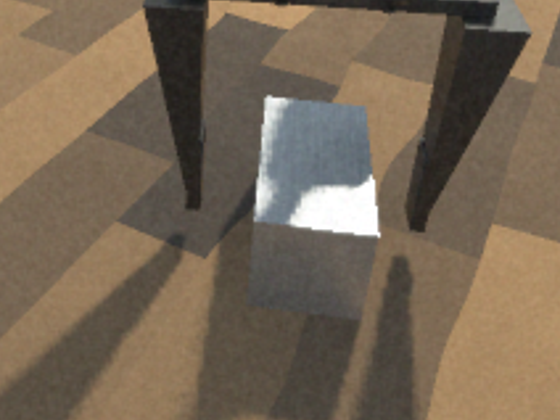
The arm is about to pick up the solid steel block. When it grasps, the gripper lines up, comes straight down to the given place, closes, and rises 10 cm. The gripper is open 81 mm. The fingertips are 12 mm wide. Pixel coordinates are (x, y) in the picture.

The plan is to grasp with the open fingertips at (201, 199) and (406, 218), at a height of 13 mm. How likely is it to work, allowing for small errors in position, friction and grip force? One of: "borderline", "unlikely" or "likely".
likely
